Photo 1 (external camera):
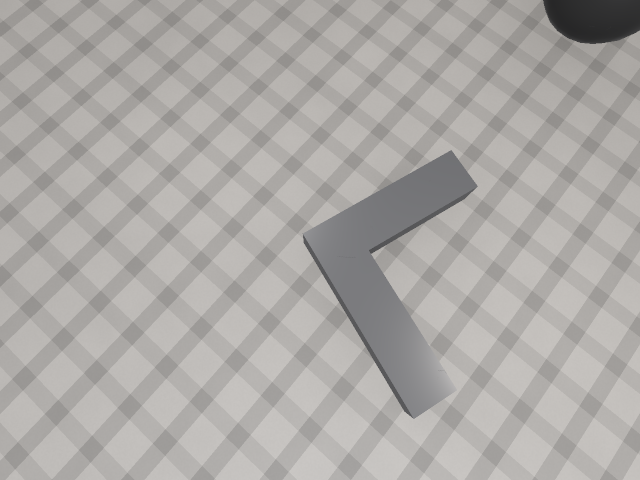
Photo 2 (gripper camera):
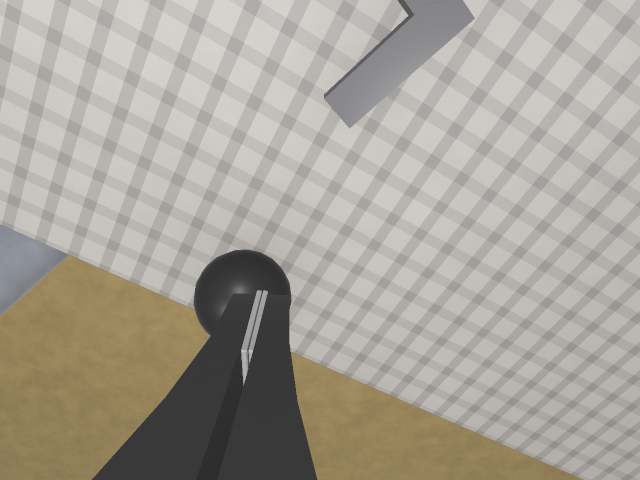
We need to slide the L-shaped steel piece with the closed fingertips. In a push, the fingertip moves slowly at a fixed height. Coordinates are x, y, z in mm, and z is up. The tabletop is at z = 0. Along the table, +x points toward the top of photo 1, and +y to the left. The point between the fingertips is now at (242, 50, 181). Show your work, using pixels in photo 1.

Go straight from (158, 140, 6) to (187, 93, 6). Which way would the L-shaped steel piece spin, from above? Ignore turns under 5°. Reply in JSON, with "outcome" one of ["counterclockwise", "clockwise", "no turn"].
Center of mass: (387, 265)
Path: (301, 354) to (410, 286)
Looking along the push, its line passes 13 mm right of the center of mass.
Pushing on the right turns it counterclockwise.
Answer: {"outcome": "counterclockwise"}
